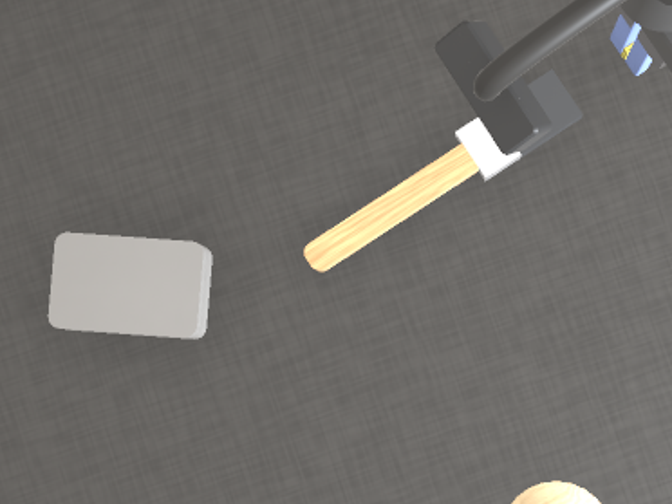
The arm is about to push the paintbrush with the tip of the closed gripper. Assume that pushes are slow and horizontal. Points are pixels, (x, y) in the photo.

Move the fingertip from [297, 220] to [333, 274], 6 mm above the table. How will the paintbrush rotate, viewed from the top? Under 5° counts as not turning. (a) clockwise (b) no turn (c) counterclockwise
c
